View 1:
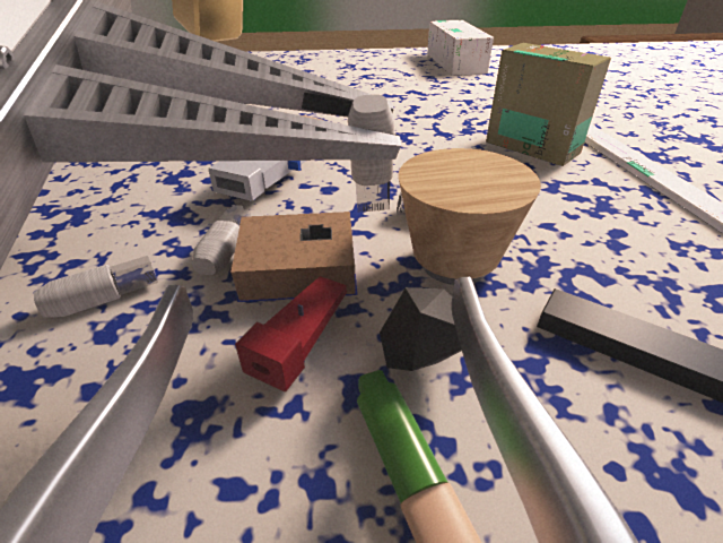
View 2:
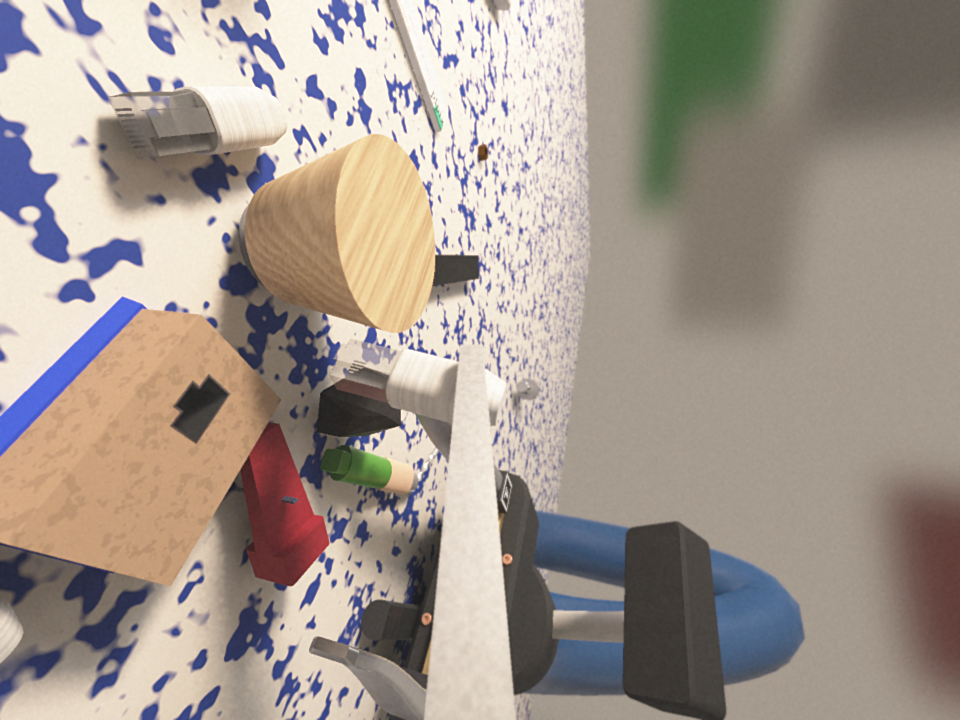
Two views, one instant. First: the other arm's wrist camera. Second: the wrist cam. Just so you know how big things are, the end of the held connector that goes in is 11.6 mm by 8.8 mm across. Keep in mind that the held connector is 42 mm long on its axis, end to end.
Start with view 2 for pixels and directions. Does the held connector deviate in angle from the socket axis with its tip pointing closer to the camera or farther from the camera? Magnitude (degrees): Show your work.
If it were straight, the held connector would be seen about 58° from end-on
It's seen about 64° from end-on
Its rear end leans 64 - 58 = 6° farther from the camera, so its tip points closer to the camera
Final answer: Closer, 6°
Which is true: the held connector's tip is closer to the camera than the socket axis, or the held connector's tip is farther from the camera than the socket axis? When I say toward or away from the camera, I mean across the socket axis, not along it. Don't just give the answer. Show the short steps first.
View 2: tip at (343, 363), socket at (202, 408)
View 1: tip at (372, 205), socket at (316, 234)
Let g be the gap along the axis, d the offset away from view 2's camera, and s the offset downward in view 2
s ≈ -15.0 mm
In view 2 it looks 26.4 mm out along the axis: 0.69 g + 0.72 d + 0.07 s = 26.4
In view 1 it looks 8.7 mm out along the axis: 0.77 g - 0.57 d - 0.27 s = 8.7
Solving: g = 20.0 mm, d = 18.9 mm
Final answer: Farther
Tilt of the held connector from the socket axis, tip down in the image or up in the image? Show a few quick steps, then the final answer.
Tip at (343, 363)
30 mm back along its center line: (455, 392)
If it were straight, that would be at (455, 377)
The difference has a component of 14.4 px down in the image
At about 4.16 px/mm, that's 14.4 / 4.16 = 3.5 mm
Its rear end leans asin(3.5 / 30) = 7° that way, so its tip points up in the image
Final answer: Up
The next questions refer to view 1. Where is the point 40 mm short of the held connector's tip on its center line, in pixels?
(370, 108)
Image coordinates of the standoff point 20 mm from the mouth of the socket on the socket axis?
(312, 193)
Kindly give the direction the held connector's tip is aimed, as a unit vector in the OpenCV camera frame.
[0.04, 0.59, 0.80]
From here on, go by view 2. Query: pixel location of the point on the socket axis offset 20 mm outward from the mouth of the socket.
(280, 421)
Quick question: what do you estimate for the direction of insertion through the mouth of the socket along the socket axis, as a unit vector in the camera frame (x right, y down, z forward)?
[-0.96, -0.11, 0.24]
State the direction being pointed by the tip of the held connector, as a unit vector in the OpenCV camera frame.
[-0.96, -0.24, 0.14]
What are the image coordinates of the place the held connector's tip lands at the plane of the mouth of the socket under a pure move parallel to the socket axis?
(276, 355)
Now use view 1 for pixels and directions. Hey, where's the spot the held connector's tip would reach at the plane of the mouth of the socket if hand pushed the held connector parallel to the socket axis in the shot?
(372, 246)
